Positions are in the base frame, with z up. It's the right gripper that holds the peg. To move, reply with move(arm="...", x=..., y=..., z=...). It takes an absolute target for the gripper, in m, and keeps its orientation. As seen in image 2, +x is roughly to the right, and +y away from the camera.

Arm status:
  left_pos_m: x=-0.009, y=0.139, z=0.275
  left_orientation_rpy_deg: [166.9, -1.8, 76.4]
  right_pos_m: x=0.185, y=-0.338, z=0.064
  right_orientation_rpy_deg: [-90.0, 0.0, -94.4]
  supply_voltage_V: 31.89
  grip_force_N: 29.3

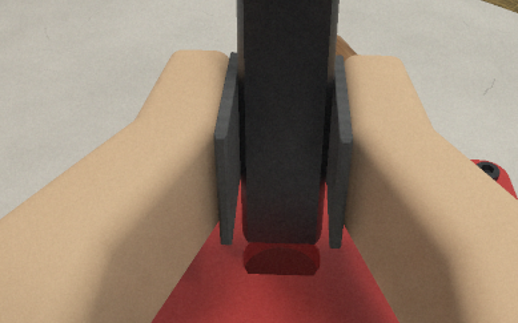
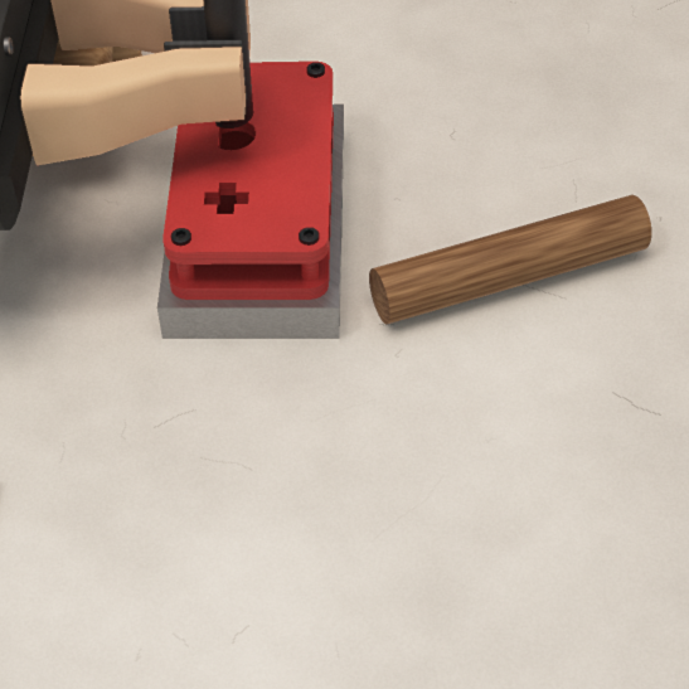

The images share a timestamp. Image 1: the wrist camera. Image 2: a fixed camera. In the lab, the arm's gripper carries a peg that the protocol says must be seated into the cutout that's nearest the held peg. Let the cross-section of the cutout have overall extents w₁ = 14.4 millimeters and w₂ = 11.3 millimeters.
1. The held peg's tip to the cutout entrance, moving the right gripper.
move(arm="right", x=0.185, y=-0.338, z=0.056)
